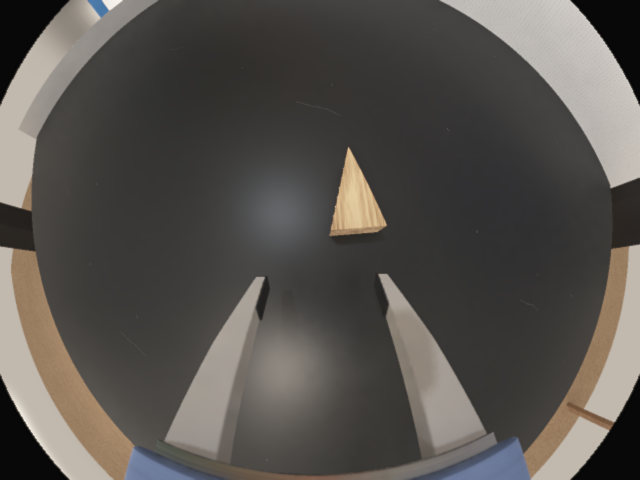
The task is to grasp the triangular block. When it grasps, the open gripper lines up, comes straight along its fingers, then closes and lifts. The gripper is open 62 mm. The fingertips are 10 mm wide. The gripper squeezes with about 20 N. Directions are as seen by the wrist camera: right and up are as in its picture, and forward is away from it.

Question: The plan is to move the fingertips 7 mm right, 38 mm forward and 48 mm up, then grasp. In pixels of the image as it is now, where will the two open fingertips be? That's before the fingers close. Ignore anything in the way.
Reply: (290, 208) and (371, 207)

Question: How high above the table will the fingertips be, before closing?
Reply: 7 mm

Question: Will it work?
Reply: No

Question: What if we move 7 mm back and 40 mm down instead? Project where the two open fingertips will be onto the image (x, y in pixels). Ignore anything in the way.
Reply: (269, 348) and (373, 345)

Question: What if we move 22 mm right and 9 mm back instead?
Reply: (304, 286) and (414, 280)
